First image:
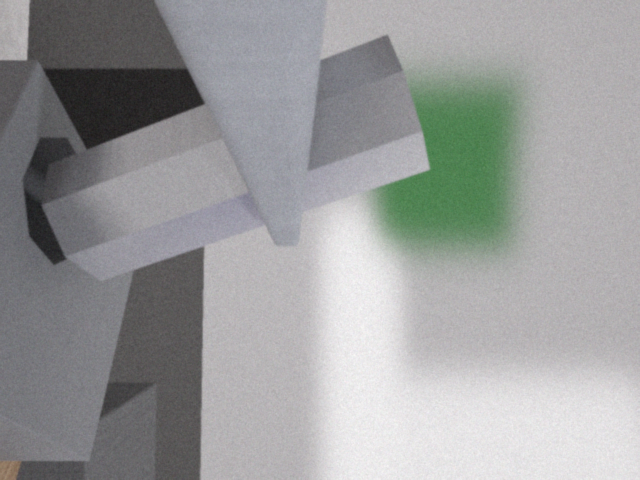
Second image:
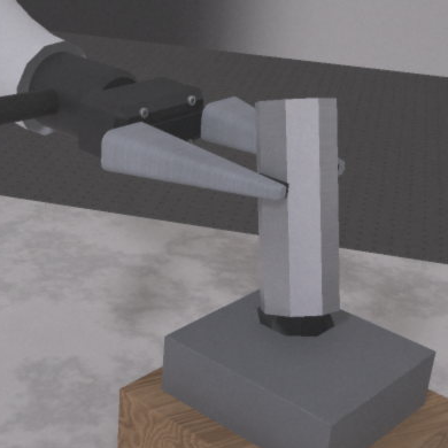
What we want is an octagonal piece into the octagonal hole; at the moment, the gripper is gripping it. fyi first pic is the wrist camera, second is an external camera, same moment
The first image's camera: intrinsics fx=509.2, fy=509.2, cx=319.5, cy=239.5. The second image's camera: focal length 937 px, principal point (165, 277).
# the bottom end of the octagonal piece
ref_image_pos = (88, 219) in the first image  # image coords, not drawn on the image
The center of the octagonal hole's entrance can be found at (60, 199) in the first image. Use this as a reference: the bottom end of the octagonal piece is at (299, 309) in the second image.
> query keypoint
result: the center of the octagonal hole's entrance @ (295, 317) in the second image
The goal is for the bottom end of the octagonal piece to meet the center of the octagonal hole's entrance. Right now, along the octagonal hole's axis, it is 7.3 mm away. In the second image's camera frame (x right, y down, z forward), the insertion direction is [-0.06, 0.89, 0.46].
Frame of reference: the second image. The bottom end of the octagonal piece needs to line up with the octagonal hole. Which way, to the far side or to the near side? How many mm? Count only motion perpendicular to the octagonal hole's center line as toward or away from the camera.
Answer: Far side, 5.4 mm
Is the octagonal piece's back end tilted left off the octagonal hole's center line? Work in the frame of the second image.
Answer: Yes
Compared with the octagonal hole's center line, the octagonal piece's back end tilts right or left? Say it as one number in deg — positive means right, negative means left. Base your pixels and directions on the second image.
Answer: -8.9
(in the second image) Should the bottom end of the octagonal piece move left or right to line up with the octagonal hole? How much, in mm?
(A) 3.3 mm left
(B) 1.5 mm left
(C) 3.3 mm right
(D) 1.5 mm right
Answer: B
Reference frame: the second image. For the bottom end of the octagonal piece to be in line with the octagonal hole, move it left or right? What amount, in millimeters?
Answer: Left, 1.5 mm
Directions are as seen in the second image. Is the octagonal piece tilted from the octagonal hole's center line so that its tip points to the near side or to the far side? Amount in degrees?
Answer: Near side, 18.1°
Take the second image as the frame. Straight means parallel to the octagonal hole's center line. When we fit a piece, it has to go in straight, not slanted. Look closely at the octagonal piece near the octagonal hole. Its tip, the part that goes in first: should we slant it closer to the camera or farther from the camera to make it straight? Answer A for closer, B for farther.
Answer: B
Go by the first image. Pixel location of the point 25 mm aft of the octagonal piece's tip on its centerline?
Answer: (167, 190)
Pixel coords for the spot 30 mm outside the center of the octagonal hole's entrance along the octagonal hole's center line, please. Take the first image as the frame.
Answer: (167, 199)
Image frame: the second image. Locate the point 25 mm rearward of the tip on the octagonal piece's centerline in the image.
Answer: (298, 254)
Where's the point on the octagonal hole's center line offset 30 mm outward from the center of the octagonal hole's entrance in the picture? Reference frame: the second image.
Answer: (303, 258)
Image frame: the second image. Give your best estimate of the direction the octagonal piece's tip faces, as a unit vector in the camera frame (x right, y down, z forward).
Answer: [0.04, 0.99, 0.14]
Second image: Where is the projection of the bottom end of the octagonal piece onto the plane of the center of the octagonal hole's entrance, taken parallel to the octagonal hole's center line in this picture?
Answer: (297, 323)
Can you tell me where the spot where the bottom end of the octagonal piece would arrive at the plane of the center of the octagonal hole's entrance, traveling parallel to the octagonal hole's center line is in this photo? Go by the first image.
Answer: (63, 219)
